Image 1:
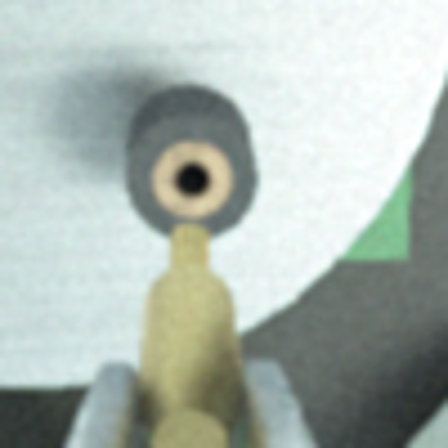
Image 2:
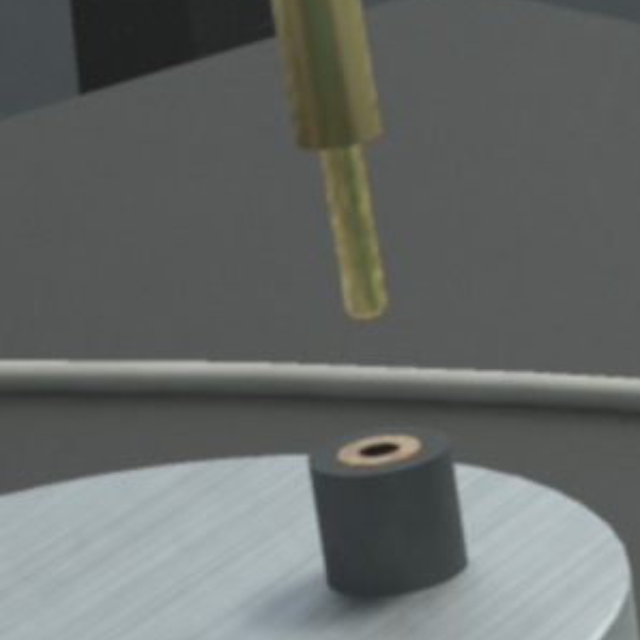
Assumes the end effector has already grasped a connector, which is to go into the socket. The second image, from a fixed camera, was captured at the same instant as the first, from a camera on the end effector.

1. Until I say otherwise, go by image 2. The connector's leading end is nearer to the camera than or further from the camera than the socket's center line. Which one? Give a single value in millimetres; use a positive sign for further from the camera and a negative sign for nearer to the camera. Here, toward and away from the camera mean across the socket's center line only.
-1

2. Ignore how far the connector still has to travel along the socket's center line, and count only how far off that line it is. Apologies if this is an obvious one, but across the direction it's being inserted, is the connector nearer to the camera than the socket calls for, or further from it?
nearer
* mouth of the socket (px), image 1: (192, 180)
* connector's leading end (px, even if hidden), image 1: (188, 240)
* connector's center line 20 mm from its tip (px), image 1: (189, 318)
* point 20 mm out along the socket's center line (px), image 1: (197, 243)
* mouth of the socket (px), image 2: (379, 450)
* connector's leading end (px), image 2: (367, 313)
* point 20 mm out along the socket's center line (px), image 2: (349, 258)
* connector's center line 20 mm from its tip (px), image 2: (334, 117)
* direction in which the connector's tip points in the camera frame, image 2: [0.11, 0.93, 0.35]
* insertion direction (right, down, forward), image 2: [0.10, 0.94, 0.33]
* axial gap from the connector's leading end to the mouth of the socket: 15 mm
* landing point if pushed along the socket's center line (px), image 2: (388, 453)
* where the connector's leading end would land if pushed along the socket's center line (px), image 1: (185, 194)

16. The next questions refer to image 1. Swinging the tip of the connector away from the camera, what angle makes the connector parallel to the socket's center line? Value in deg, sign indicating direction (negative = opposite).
0
